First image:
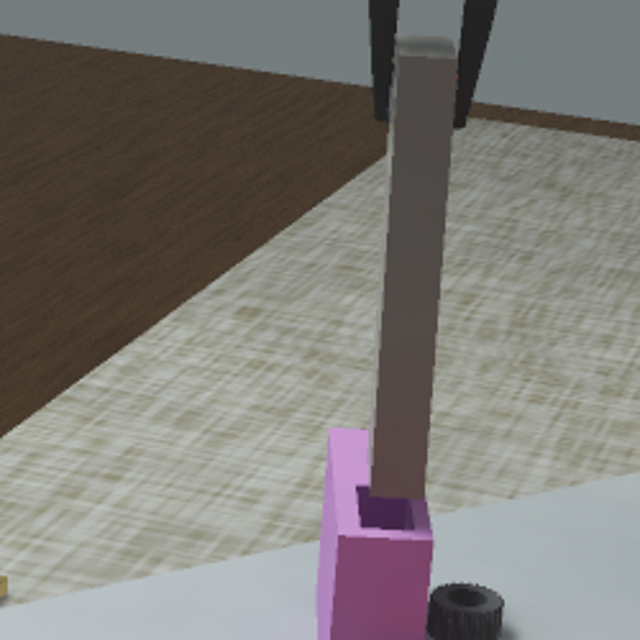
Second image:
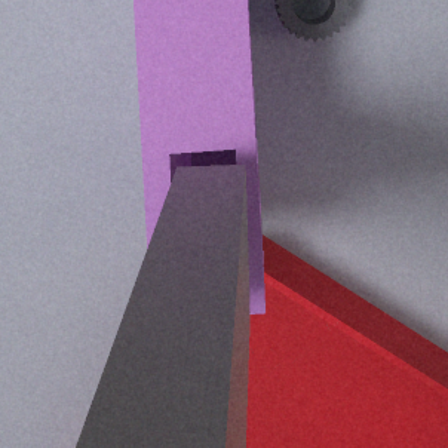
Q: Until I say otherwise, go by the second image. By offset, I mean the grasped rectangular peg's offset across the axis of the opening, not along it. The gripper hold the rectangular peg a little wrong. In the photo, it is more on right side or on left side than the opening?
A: Right side
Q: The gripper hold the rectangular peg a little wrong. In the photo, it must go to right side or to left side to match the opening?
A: Left side
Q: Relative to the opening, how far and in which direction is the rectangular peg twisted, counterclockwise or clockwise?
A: It's twisted 2° clockwise.
